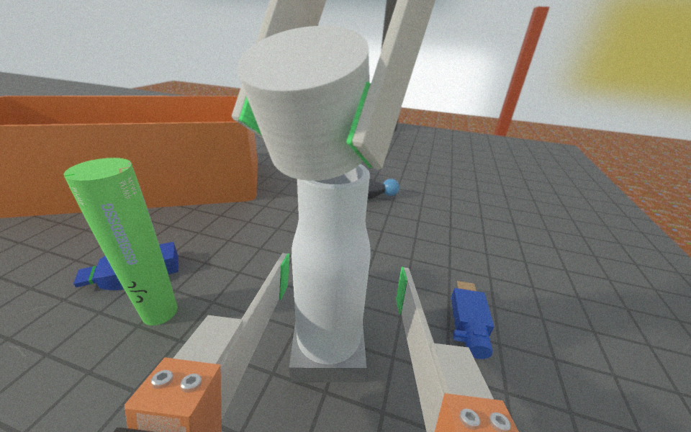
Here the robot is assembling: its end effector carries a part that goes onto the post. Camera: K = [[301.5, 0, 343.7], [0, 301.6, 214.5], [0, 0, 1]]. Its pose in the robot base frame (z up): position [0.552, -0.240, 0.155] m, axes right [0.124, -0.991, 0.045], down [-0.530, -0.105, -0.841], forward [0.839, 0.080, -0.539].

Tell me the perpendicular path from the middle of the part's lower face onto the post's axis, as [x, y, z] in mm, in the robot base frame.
[10.4, -2.7, 0.0]

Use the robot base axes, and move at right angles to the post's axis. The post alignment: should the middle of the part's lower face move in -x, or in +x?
+x

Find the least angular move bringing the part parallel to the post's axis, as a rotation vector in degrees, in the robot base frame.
[6, 21, 0]

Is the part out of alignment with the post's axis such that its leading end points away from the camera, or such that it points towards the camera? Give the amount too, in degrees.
away, 20°

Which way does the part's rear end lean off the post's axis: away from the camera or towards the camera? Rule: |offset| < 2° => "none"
towards

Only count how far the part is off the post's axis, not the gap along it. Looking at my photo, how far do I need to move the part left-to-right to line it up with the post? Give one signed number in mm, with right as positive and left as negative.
+4.4 mm

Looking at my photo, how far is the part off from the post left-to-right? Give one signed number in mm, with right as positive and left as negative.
-4.4 mm

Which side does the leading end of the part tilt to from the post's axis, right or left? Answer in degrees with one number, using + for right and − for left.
9

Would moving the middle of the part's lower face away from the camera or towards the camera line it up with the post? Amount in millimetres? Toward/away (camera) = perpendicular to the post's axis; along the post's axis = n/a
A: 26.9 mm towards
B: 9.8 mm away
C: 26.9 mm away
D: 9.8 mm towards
B

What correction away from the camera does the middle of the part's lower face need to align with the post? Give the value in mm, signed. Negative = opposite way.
9.8
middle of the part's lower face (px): [321, 144]
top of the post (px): [333, 170]
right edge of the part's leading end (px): [372, 139]
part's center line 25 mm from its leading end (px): [304, 65]
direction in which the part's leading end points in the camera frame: [0.11, 0.60, 0.79]
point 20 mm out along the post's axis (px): [335, 115]
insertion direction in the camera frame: [-0.05, 0.84, 0.54]

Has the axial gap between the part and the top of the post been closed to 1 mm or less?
no
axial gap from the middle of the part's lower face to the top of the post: 13.5 mm
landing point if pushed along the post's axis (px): [320, 182]
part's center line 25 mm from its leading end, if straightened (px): [321, 55]
